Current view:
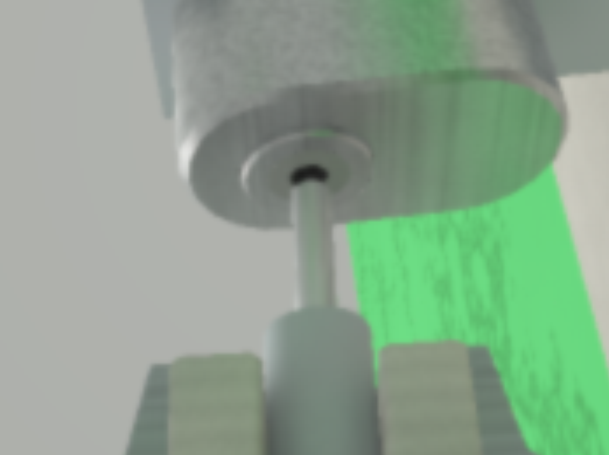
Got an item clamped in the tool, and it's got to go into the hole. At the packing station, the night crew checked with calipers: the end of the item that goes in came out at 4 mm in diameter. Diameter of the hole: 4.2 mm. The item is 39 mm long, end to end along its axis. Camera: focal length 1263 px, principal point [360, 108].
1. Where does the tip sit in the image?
[310, 188]
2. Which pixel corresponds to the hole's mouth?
[309, 176]
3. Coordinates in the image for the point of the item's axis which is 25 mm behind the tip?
[322, 401]
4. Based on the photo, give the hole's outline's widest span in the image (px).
40 px
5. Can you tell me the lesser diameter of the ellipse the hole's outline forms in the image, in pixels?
24 px
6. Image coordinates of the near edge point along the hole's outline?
[307, 164]
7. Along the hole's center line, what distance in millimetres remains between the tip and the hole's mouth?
2.5 mm
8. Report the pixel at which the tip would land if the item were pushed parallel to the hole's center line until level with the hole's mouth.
[308, 170]
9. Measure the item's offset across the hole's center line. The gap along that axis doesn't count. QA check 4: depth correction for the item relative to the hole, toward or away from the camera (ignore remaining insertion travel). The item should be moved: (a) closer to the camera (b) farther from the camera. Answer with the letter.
b
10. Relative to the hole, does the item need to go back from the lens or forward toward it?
Back from the lens, 1.1 mm.
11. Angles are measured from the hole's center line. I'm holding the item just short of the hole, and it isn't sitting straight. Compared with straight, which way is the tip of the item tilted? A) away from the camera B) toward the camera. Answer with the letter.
A
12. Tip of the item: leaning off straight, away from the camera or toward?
Away
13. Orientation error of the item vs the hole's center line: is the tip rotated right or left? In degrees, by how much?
Right, 3.7°
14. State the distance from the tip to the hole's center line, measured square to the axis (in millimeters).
1.1 mm
